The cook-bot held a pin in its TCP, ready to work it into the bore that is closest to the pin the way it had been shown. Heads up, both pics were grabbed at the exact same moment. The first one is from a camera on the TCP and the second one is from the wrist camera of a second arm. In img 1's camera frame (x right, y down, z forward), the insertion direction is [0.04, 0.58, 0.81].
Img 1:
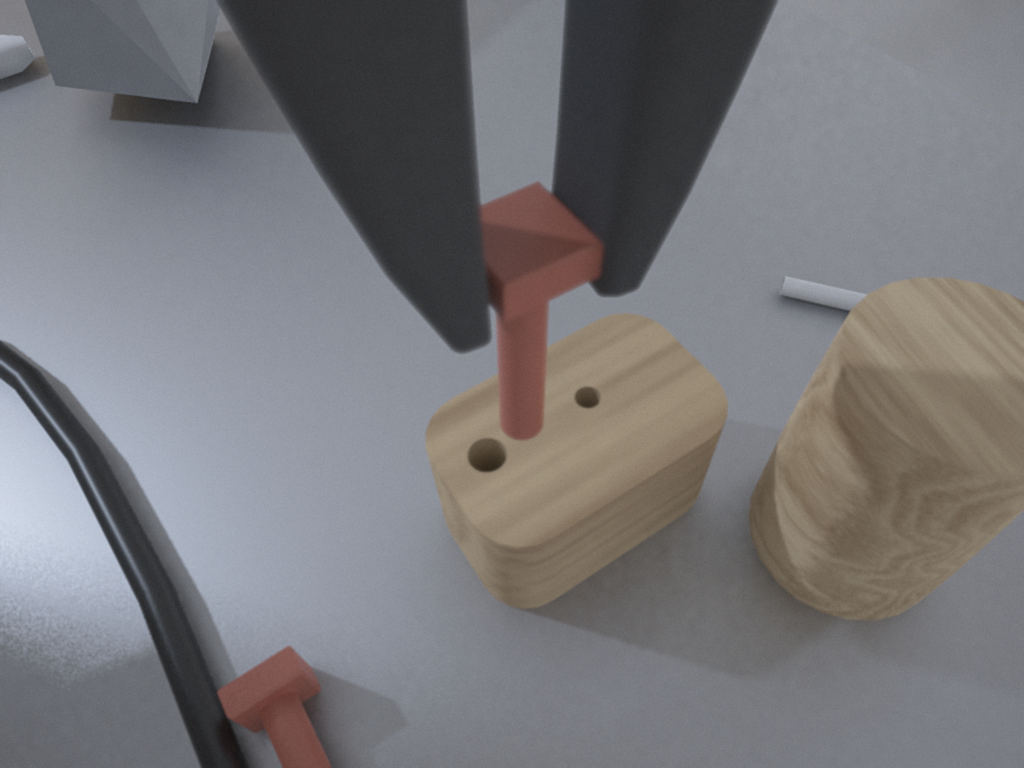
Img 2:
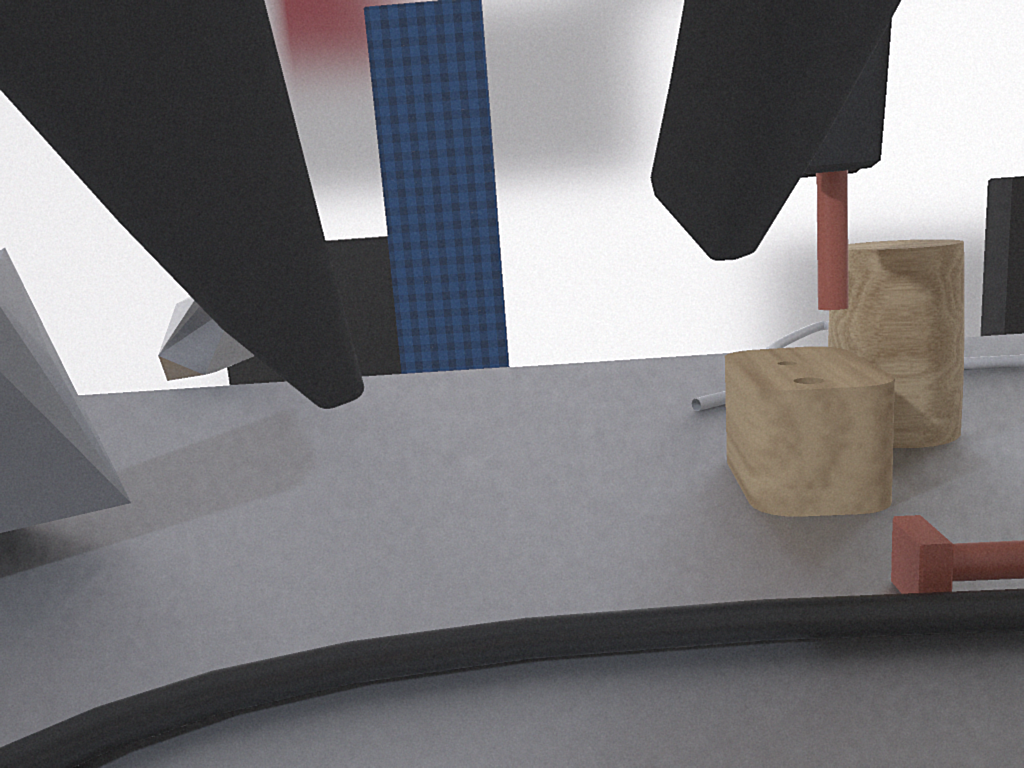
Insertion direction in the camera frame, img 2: [0.07, 0.97, 0.21]

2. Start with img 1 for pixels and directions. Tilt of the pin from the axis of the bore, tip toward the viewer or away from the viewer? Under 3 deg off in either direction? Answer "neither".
neither
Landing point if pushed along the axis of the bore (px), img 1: [524, 471]
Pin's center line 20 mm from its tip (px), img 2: [832, 221]
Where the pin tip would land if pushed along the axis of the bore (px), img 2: [832, 376]
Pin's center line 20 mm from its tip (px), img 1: [522, 338]
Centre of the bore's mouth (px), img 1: [487, 454]

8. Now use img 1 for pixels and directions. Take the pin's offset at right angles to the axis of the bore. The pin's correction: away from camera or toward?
Away from the camera.

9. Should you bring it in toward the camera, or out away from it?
Out away from it

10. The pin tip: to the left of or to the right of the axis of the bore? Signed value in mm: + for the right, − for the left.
6.2

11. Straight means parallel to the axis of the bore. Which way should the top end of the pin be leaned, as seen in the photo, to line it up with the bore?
Left
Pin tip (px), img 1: [521, 421]
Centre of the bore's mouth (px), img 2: [808, 380]
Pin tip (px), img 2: [833, 308]
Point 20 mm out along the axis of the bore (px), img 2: [809, 295]
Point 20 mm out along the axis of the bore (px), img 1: [478, 390]
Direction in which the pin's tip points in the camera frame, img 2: [0.08, 0.98, 0.17]
